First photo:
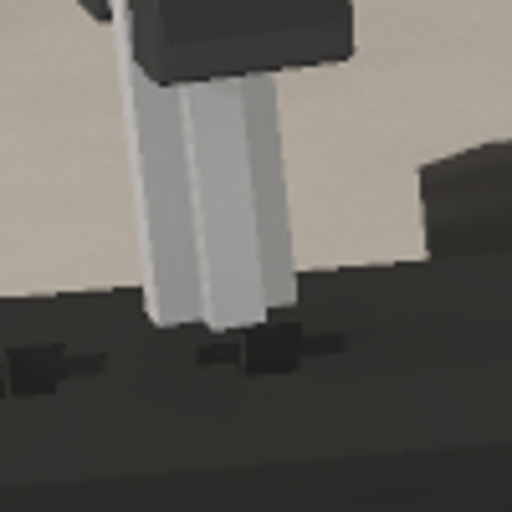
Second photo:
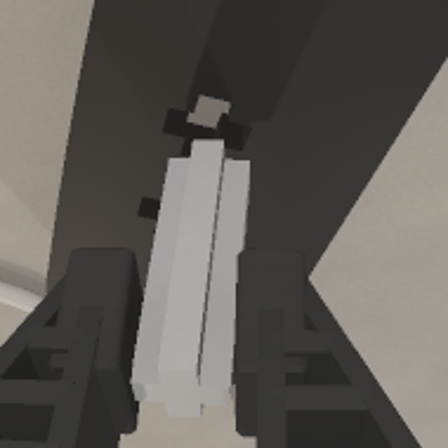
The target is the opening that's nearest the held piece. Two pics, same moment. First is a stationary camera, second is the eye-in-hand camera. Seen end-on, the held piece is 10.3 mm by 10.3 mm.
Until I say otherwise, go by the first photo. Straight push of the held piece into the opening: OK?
No. Tilt the held piece's rear end 2 degrees towards the camera, pivoting on its tip. Turn it 17 degrees clockwise, as seen from its rear end. Shift the held piece 3.0 mm right and 1.3 mm away from the camera. Then slide it straight in.
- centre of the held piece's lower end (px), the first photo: (222, 307)
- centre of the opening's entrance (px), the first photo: (269, 349)
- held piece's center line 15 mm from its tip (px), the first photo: (199, 105)
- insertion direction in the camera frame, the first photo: [0.11, 0.91, 0.40]
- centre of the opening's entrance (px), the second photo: (206, 129)
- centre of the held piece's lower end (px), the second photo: (210, 169)
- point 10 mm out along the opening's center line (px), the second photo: (200, 186)
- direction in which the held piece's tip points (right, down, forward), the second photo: [0.05, -0.82, 0.57]
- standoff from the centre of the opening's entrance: 4.0 mm
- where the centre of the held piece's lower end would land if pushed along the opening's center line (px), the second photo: (212, 148)
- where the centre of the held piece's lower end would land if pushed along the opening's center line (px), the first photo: (228, 360)
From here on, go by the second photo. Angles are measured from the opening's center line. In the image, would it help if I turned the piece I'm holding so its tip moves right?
No
